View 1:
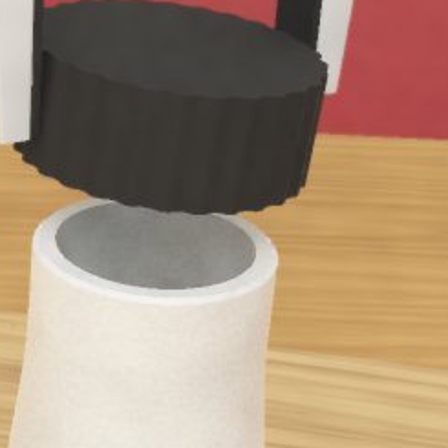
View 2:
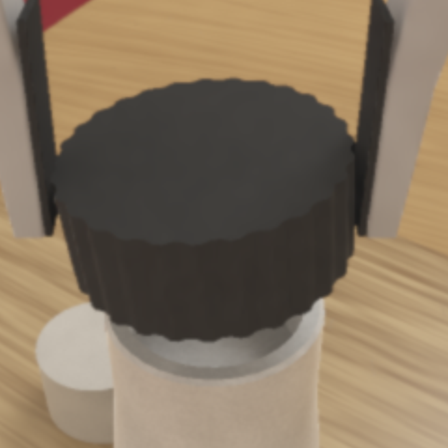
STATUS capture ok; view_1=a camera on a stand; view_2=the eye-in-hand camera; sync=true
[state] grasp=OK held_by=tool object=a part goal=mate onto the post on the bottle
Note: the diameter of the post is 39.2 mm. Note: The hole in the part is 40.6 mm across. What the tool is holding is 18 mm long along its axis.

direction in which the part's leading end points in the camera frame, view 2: [0.10, 0.75, 0.65]

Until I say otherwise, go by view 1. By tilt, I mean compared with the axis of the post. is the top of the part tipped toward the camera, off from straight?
no
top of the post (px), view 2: [213, 300]

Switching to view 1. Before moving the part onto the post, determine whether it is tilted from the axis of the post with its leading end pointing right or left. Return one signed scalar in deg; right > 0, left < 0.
-4

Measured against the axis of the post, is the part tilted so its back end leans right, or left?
right
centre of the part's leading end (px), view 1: [158, 155]
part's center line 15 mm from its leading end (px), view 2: [202, 165]
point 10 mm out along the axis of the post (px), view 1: [160, 186]
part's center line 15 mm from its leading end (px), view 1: [173, 63]
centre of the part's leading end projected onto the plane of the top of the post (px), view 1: [151, 239]
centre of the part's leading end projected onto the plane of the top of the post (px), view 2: [213, 307]
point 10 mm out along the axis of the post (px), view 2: [213, 257]
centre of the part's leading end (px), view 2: [212, 241]
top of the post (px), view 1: [155, 243]
